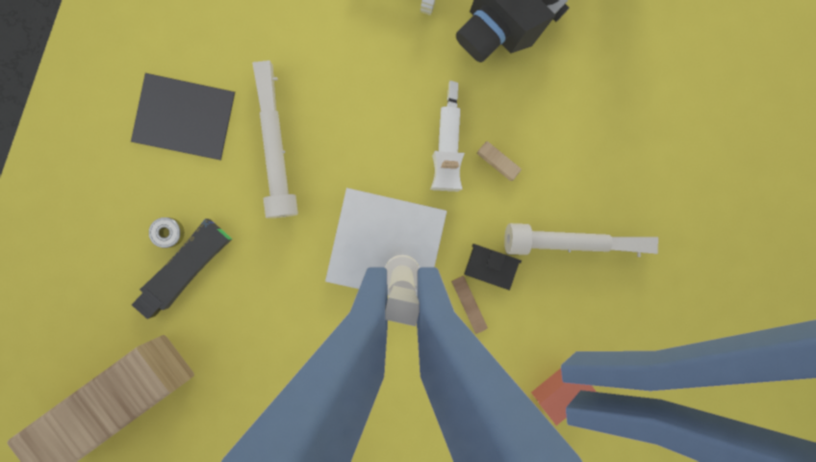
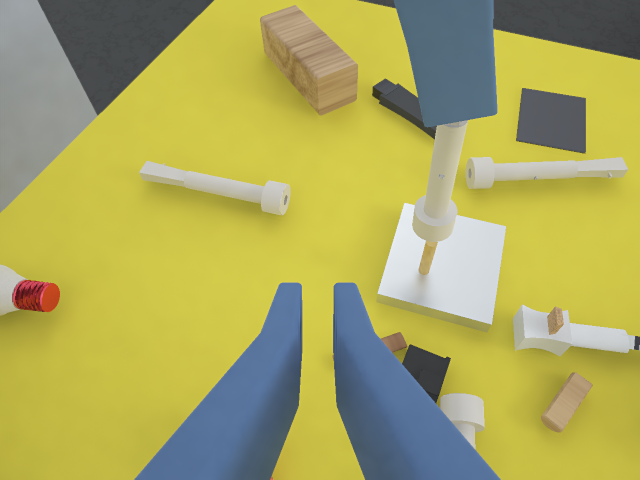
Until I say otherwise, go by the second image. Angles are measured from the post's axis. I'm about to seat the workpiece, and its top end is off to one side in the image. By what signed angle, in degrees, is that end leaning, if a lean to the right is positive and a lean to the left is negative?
-3°
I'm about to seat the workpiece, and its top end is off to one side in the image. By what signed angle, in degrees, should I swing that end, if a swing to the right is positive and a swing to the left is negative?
3°
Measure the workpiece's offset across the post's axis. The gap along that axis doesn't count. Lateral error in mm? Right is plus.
-1 mm
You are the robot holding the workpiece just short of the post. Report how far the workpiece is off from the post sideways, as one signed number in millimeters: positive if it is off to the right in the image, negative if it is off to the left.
-1 mm
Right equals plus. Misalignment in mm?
-1 mm
